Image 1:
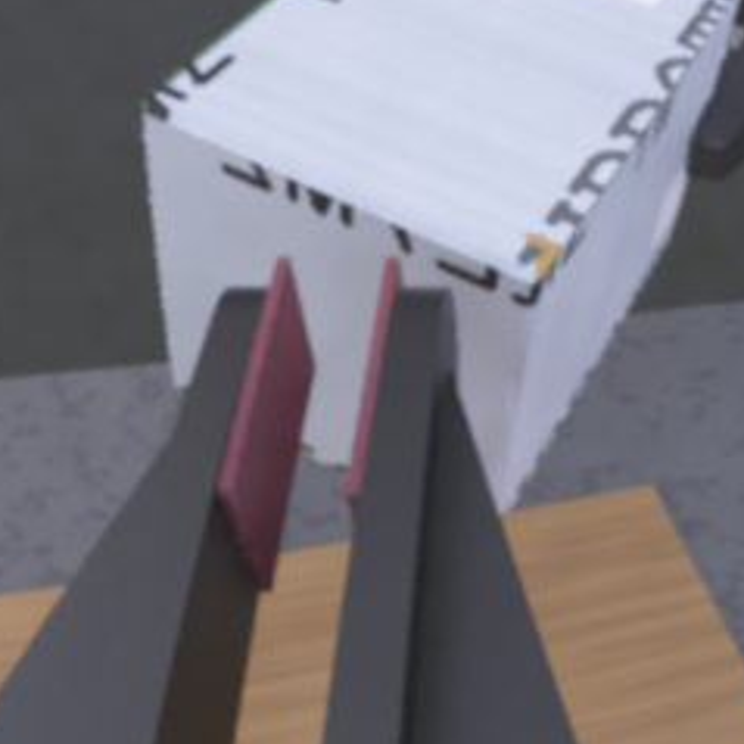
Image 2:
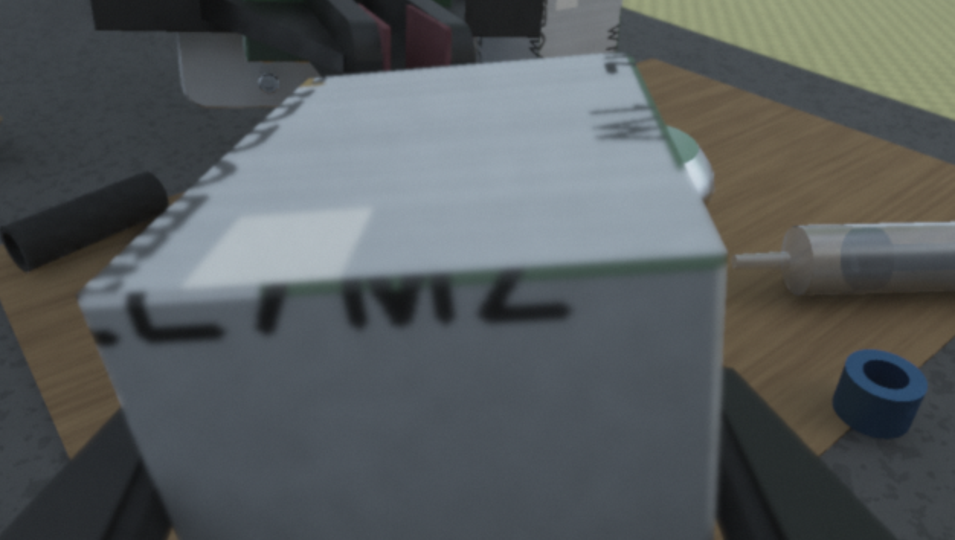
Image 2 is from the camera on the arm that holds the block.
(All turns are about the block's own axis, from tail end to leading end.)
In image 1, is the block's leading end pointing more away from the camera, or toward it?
toward

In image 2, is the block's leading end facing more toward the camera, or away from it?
away

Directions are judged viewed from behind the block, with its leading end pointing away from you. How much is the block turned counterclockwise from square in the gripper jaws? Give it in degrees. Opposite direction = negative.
+7
